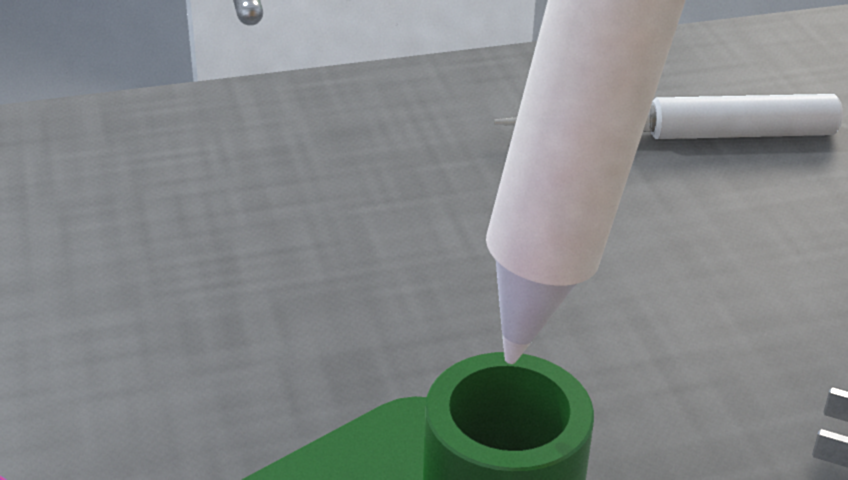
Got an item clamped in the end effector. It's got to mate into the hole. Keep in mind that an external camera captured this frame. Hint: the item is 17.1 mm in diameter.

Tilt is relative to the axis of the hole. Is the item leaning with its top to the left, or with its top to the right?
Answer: Top to the right
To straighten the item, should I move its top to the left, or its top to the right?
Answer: Top to the left
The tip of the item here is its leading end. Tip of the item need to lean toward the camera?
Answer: No
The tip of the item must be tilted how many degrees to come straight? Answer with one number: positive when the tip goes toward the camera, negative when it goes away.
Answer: -3°
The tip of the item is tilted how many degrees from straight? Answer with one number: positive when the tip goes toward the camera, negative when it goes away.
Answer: +3°
